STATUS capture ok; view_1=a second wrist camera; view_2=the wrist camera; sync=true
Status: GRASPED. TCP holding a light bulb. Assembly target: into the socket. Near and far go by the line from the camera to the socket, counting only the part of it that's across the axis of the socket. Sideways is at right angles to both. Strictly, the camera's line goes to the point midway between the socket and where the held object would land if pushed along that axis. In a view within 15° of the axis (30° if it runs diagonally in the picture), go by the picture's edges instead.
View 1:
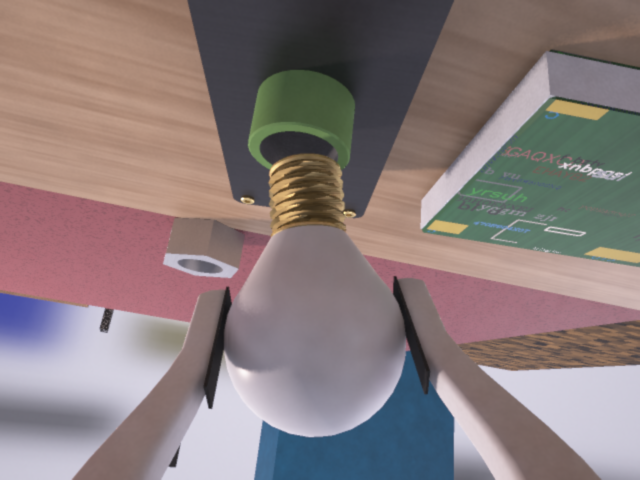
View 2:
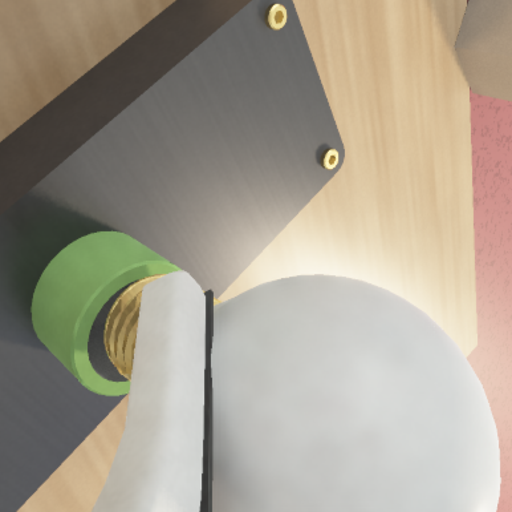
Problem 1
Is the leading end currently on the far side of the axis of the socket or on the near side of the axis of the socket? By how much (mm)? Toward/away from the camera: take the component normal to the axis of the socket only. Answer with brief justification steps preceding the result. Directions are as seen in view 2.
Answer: View 2: leading end at [151, 324], socket at [138, 330]
View 1: leading end at [305, 170], socket at [298, 154]
Let g be the gap along the axis, d the offset away from view 2's camera, and s the offset downward in view 2
s ≈ -1.9 mm
In view 2 it looks 1.0 mm out along the axis: 0.7 g + 0.71 d + 0.01 s = 1.0
In view 1 it looks 2.0 mm across the axis (right is positive): -0.98 d - 0.19 s = 2.0
Solving: g = 3.2 mm, d = -1.7 mm
Answer: near side, 1.7 mm
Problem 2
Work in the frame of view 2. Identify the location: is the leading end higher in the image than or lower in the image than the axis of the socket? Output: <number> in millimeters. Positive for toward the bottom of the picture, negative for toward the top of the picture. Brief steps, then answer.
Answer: Leading end at [151, 324], socket at [138, 330]
Gap along the axis ≈ 3.1 mm
Pushed straight in, it lands at [140, 316]
Its miss has a component of 12.0 px toward the top of the picture
Scale that way ≈ 6.48 px/mm
Offset = 12.0 / 6.48 = 1.9 mm
Answer: -1.9
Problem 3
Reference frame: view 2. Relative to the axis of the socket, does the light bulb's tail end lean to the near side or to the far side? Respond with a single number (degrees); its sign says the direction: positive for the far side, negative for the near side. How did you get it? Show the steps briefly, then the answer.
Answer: Leading end at [151, 324]
30 mm back along its center line: [271, 409]
If it were straight, that would be at [287, 432]
The difference has a component of 23.1 px to the near side
At about 4.48 px/mm, that's 23.1 / 4.48 = 5.2 mm
Its tail end leans asin(5.2 / 30) = 10° that way, so its leading end points to the far side
Answer: -10
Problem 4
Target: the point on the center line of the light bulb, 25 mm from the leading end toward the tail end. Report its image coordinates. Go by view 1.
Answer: [311, 275]
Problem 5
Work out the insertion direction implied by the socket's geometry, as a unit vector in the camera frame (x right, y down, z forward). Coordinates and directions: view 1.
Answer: [0.11, -0.93, 0.35]
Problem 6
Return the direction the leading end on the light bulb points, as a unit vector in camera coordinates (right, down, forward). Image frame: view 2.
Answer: [-0.57, -0.17, 0.80]
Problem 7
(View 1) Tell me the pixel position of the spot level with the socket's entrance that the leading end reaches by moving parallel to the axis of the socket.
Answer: [306, 159]
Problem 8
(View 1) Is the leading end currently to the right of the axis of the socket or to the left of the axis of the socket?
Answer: right
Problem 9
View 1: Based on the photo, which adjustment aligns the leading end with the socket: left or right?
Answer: left
